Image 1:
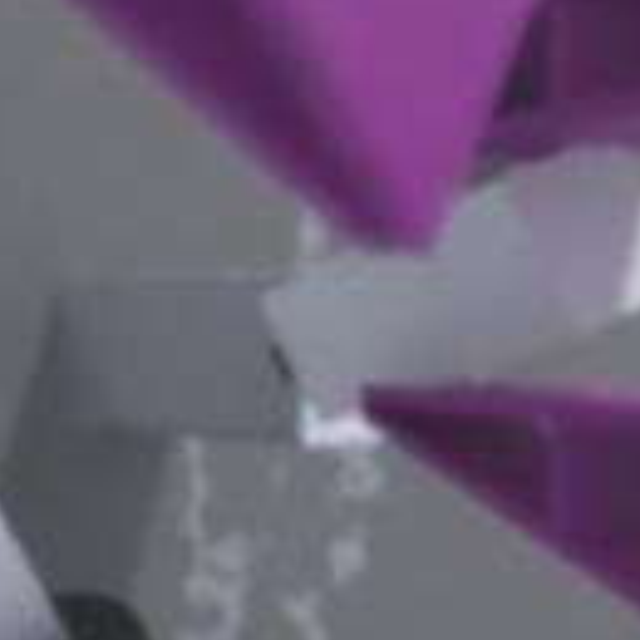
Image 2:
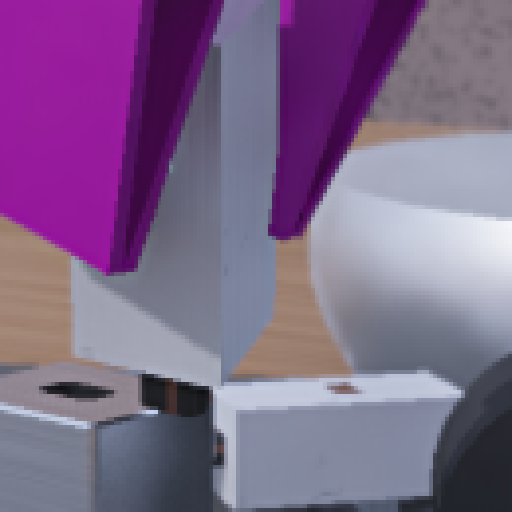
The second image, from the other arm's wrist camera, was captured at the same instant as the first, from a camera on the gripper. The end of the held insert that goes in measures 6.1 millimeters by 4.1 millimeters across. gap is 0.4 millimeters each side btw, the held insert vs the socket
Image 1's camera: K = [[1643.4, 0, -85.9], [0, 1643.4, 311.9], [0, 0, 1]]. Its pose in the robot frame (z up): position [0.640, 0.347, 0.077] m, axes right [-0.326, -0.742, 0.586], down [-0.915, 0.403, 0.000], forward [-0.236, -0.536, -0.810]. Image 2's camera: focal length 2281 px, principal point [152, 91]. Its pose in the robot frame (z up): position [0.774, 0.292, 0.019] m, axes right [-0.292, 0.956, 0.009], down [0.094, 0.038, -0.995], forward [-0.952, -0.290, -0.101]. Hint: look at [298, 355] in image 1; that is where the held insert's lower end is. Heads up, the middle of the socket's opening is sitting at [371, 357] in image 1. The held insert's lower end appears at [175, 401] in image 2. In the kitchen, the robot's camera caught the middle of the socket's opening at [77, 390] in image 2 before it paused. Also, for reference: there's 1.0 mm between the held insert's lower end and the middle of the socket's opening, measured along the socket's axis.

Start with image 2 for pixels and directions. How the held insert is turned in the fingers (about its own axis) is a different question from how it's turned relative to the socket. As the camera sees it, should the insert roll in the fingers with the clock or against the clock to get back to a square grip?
with the clock
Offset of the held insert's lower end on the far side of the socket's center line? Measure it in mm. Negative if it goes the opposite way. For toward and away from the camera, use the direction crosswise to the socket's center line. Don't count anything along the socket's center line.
-8
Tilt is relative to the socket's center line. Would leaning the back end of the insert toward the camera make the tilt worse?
Yes
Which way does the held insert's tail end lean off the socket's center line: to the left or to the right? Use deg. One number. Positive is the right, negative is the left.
-1
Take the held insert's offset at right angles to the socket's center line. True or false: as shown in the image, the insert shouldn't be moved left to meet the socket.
False
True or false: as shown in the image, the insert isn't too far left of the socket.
True
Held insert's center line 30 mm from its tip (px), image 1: [522, 262]
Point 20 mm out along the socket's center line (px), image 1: [551, 362]
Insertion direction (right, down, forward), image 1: [-0.59, 0.00, 0.81]
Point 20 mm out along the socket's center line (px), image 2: [79, 172]
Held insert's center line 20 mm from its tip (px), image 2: [174, 199]
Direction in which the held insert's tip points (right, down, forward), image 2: [0.01, 0.90, 0.43]
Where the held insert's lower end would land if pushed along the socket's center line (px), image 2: [175, 413]
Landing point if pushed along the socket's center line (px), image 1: [290, 355]
